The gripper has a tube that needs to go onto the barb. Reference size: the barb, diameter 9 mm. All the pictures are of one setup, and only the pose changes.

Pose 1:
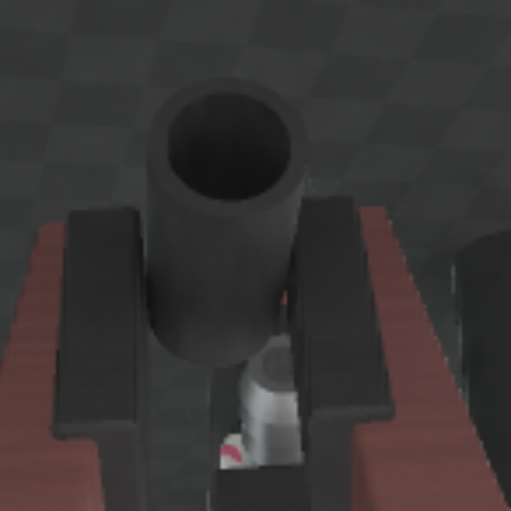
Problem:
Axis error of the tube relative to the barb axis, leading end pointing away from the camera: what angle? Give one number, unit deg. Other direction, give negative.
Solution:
11
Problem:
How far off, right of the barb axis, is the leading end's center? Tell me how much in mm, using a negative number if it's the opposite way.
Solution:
-6.5
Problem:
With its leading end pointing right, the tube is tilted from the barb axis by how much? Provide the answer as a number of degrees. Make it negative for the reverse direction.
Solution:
-4
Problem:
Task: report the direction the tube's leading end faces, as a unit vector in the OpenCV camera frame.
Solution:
[-0.09, 0.41, 0.91]

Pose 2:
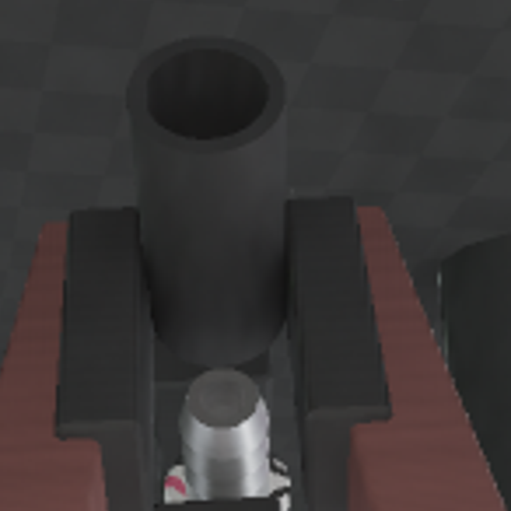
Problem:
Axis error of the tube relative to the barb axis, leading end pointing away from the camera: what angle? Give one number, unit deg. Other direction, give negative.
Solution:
0
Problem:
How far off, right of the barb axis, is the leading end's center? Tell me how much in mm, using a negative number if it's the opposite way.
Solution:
0.0
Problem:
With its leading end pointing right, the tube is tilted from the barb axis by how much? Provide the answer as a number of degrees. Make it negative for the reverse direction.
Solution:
0
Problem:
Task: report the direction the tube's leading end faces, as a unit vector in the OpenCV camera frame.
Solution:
[-0.01, 0.57, 0.82]

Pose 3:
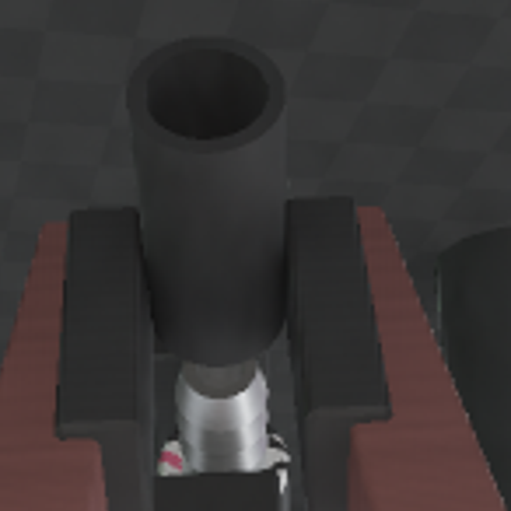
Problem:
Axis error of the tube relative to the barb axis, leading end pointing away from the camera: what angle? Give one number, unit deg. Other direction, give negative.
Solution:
0
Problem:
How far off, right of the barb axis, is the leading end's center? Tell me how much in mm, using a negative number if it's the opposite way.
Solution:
0.1
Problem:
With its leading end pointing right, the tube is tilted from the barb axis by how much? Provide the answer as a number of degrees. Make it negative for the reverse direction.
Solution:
0
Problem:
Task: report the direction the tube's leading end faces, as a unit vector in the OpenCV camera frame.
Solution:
[-0.01, 0.57, 0.82]

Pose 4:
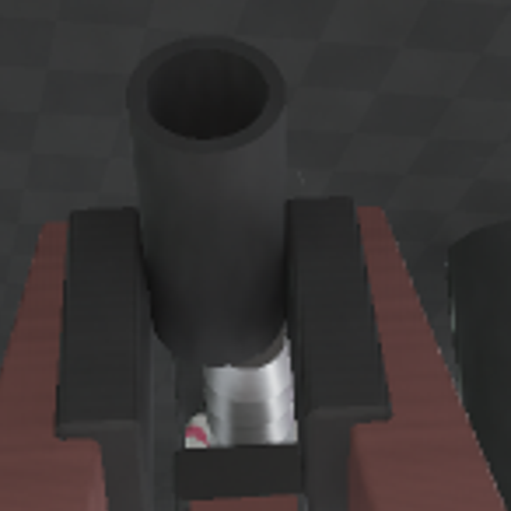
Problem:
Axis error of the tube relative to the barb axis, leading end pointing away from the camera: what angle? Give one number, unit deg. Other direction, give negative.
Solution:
0
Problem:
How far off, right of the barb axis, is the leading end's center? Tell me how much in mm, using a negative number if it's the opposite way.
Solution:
-2.7
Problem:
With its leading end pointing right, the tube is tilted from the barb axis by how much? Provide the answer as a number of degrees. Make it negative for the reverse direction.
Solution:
0
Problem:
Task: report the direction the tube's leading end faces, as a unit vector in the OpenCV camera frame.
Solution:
[-0.01, 0.57, 0.82]

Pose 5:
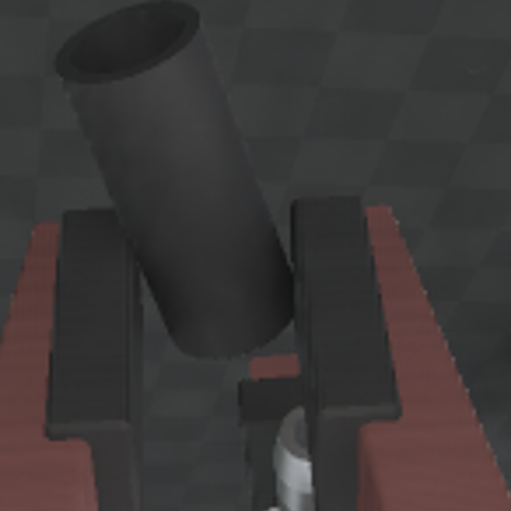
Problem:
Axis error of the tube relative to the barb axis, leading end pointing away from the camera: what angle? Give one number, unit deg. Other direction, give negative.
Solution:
-14
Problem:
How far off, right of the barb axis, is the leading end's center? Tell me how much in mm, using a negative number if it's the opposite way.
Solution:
-6.3
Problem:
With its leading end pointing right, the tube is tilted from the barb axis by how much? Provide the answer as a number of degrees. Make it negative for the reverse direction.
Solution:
12
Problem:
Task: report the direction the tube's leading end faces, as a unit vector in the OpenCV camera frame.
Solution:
[0.28, 0.75, 0.60]

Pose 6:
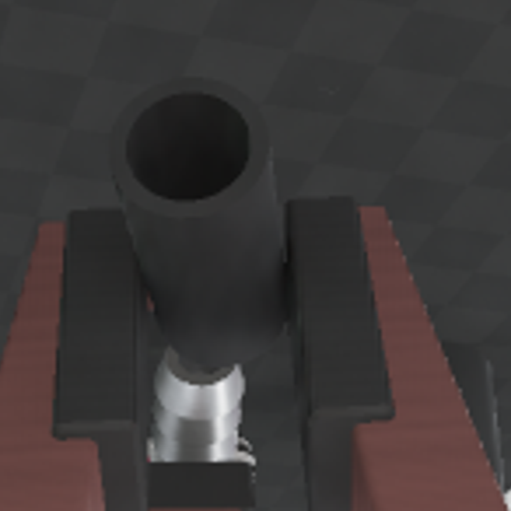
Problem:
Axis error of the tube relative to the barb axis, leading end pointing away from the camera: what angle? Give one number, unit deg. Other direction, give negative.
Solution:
16
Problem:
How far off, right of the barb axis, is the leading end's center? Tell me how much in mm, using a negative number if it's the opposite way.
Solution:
1.6
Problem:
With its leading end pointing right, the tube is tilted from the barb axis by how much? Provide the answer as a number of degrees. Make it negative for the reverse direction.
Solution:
7
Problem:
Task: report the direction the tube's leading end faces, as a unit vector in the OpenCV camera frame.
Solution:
[0.05, 0.41, 0.91]

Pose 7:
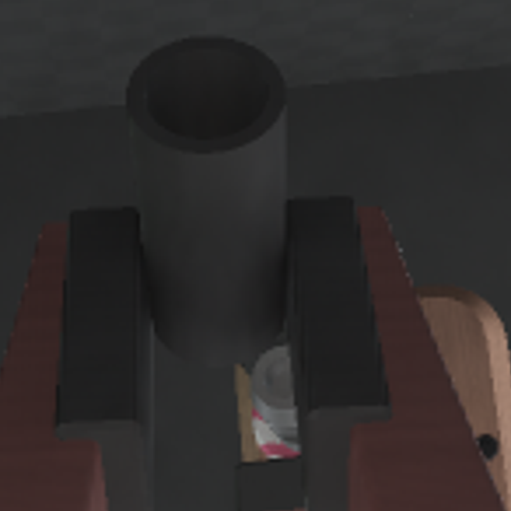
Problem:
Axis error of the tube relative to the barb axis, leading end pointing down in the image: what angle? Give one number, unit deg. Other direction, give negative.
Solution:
19
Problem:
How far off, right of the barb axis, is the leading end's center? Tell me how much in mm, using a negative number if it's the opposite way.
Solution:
-2.1
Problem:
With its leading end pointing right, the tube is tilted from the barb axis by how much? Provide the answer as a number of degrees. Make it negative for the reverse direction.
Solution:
-9
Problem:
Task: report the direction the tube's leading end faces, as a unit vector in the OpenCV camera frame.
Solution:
[-0.01, 0.57, 0.82]
